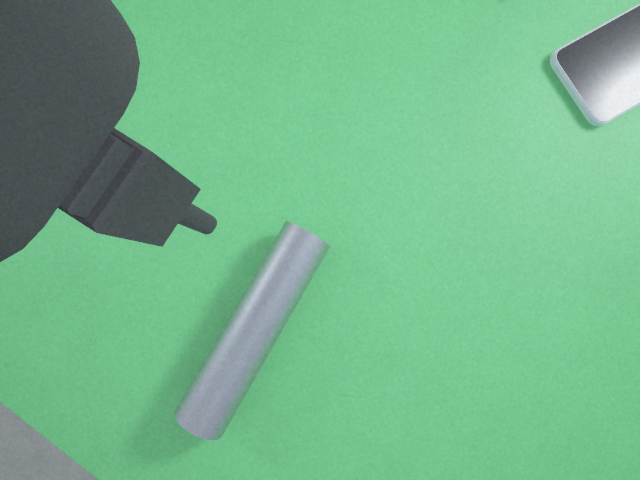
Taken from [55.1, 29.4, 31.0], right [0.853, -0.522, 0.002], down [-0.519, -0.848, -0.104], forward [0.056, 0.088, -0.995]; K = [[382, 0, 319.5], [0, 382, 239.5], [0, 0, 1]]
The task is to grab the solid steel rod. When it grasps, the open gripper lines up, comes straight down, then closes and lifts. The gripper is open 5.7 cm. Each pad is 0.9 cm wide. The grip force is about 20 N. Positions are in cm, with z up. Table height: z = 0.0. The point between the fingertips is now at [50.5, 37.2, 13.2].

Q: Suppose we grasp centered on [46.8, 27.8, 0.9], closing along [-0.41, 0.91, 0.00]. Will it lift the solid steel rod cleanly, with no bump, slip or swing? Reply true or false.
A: false
